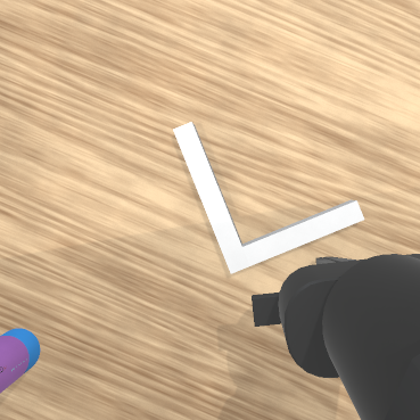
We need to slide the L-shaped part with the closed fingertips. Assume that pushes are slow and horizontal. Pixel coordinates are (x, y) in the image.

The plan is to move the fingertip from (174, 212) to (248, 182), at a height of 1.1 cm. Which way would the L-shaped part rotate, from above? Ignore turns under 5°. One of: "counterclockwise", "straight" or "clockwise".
clockwise

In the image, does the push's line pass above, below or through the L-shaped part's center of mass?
Above it
